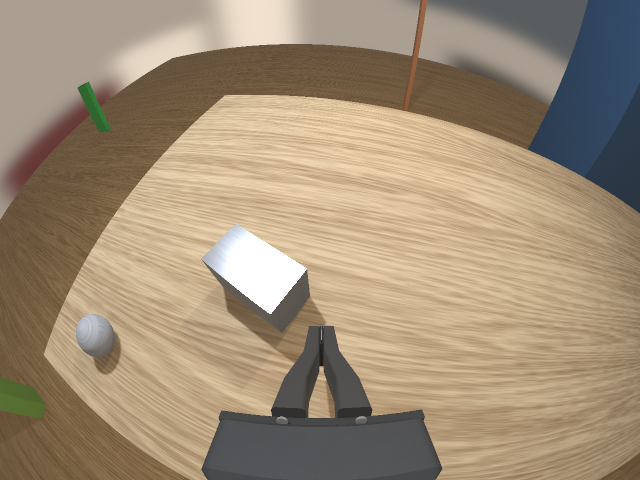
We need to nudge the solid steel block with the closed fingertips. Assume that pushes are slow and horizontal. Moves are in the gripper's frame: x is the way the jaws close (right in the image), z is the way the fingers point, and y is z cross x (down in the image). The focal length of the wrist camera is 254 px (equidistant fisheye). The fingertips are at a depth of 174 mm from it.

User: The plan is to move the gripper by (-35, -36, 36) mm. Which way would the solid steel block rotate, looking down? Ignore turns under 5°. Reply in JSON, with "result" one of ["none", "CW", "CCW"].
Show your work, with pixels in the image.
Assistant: The push goes from (321, 337) to (278, 274).
In the image, it goes mostly up.
The center of mass is at (258, 279). Projected to the push's height, it's at (252, 267).
The push's line passes right of the center of mass.
Pushing up, right of the center of mass, turns it counterclockwise.
Answer: {"result": "CCW"}

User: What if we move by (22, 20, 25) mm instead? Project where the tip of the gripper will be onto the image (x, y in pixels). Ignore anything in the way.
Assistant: (347, 340)

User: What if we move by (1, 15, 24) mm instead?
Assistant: (322, 336)

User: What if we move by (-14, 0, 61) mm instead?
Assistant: (305, 301)

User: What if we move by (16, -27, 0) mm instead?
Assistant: (345, 304)

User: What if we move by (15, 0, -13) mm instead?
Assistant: (343, 347)

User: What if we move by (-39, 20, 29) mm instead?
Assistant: (276, 337)

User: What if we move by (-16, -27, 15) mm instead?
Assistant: (300, 295)

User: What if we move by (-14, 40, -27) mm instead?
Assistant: (301, 401)
